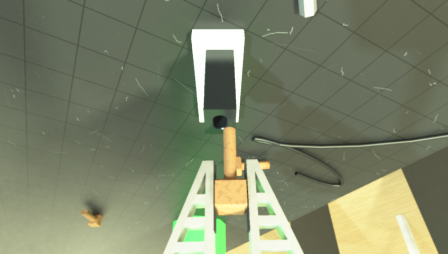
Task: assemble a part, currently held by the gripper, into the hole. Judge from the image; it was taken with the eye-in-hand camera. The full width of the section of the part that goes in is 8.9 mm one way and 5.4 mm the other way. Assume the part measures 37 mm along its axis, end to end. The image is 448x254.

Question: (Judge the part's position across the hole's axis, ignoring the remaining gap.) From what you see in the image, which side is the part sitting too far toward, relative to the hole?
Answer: The right

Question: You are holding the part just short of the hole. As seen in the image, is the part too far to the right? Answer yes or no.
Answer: Yes

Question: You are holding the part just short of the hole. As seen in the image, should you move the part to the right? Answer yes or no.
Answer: No

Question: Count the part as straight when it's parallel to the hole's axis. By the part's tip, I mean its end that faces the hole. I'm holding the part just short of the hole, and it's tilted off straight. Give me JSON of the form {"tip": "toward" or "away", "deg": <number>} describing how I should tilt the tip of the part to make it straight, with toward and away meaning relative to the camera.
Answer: {"tip": "away", "deg": 5}

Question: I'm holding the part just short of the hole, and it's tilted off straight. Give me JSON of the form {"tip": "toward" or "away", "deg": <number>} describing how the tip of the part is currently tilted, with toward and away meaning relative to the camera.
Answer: {"tip": "toward", "deg": 5}

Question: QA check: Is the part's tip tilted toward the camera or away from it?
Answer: The tip is tilted 5° toward the camera.
